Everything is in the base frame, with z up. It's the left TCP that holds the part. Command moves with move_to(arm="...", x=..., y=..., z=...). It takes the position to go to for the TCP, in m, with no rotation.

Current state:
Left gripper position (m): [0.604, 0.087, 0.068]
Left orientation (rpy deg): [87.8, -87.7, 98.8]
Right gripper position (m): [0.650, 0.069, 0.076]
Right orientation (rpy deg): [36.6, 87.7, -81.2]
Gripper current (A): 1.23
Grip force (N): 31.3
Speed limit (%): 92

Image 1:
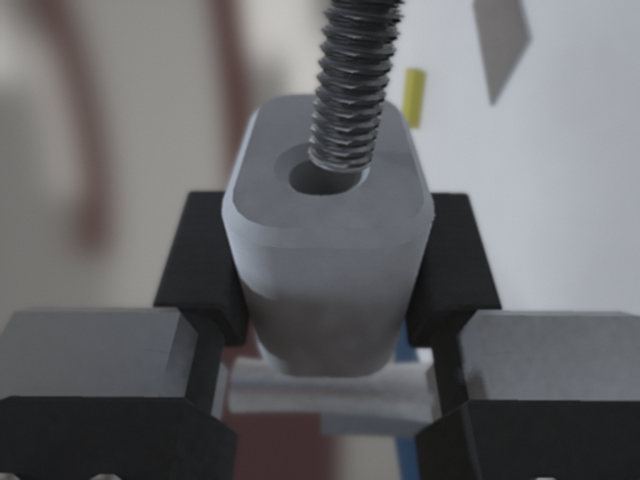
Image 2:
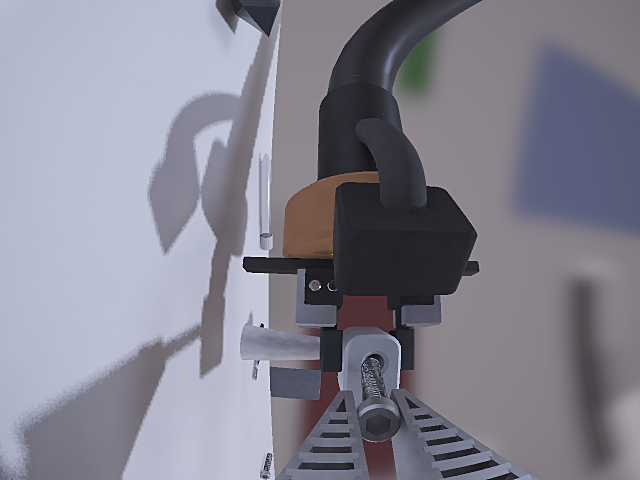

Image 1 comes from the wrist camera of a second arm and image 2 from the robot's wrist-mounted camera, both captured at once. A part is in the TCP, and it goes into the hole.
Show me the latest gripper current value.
1.23 A
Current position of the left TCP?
[0.604, 0.087, 0.068]
